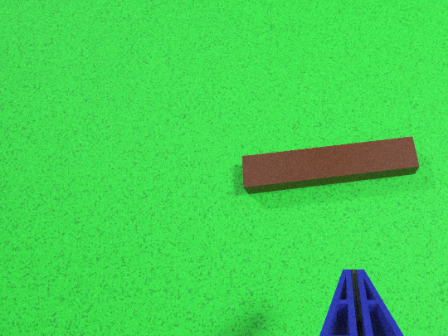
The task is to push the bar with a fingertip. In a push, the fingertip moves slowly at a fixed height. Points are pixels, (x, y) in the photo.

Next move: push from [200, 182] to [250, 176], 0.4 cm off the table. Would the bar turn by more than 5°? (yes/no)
no

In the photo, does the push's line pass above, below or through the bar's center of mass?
Through it

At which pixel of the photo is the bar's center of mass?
[330, 165]

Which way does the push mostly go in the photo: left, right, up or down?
right
